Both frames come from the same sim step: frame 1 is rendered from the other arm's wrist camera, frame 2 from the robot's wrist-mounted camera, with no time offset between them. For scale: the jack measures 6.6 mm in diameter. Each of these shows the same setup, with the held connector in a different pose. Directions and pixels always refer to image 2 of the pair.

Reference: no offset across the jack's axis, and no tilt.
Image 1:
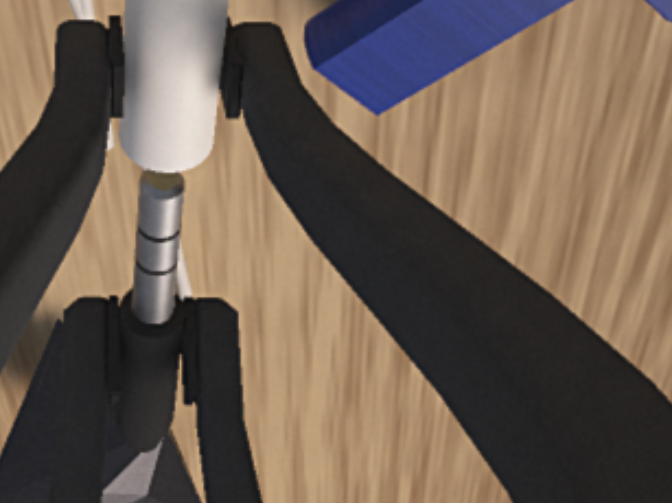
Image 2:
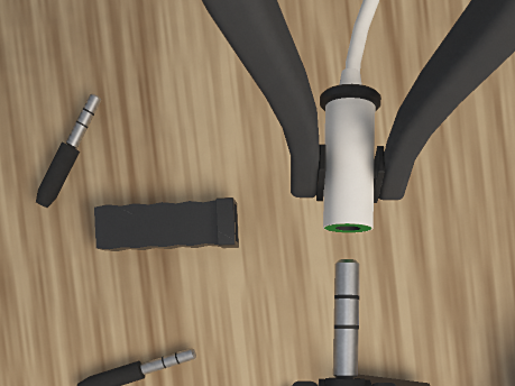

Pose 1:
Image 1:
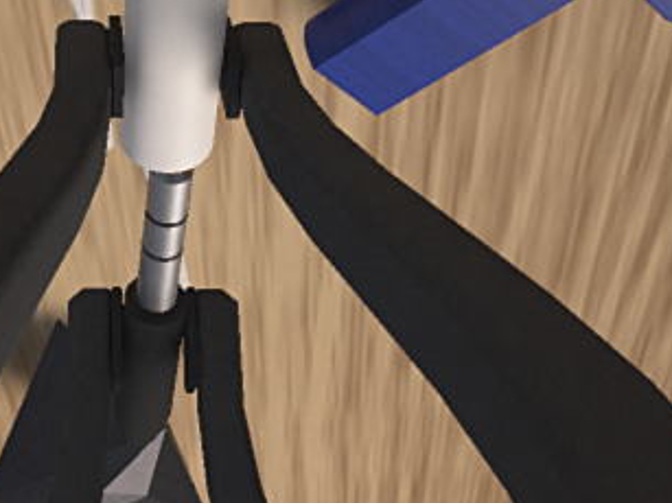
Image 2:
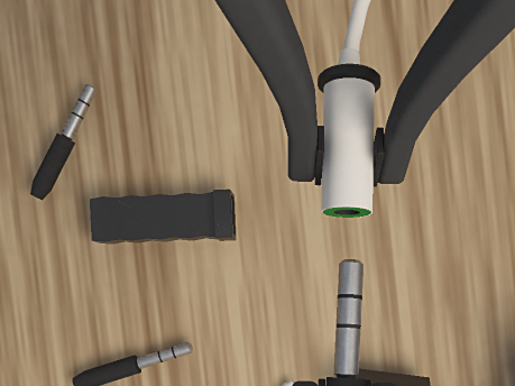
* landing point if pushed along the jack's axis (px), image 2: (352, 216)
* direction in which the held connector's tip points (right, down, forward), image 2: [0.05, -1.00, 0.07]
